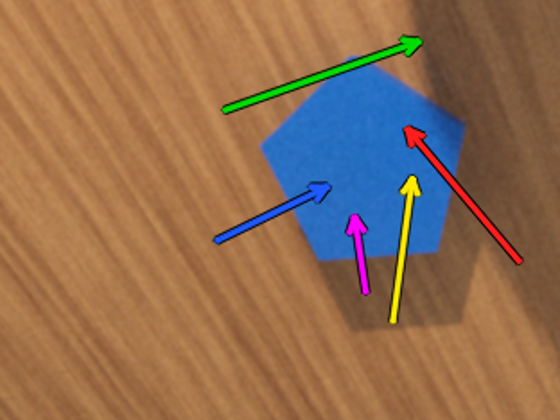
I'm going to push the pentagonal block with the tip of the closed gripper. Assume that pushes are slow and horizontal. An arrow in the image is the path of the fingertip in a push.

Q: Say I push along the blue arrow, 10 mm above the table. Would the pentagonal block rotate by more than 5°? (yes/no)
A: no
